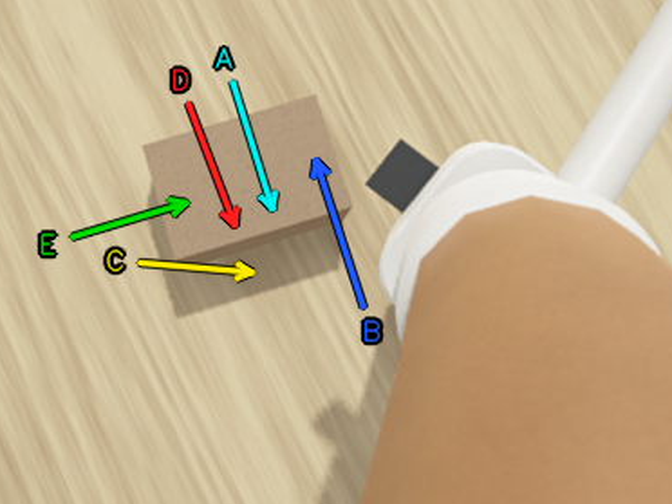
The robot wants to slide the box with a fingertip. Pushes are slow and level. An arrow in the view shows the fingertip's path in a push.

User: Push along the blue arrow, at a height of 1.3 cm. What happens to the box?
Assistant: It slides, and turns counterclockwise by about 35° (seen from above).
